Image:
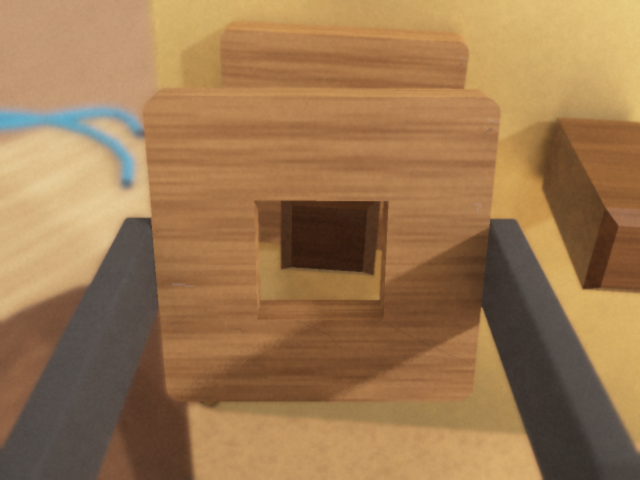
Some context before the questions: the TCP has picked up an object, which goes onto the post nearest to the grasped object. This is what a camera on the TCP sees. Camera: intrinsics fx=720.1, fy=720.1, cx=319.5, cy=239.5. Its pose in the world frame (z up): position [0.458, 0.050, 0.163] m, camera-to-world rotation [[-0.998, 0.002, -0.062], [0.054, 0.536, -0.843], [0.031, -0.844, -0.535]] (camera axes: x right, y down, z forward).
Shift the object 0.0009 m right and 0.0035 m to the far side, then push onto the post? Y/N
No. Tilt the object's back end 4 degrees left and 11 degrees to the far side, pivoting on its leading end. Then make that move, and push it straight on.

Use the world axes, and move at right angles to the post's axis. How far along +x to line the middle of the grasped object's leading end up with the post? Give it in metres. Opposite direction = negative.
-0.0007

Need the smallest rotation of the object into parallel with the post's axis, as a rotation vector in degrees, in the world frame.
[-10, 1, -4]

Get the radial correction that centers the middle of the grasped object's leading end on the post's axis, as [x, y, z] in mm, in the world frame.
[-0.7, 0.1, -3.5]

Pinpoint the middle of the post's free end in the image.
(328, 239)

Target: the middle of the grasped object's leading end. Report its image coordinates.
(320, 244)

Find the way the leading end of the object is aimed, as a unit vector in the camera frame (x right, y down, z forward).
[-0.01, -0.37, 0.93]

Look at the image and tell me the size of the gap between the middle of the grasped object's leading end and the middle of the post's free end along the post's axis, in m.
0.0069

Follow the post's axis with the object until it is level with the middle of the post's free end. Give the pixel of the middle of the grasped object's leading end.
(324, 215)

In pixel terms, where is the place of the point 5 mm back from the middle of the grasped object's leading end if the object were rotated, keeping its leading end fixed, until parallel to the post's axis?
(317, 268)
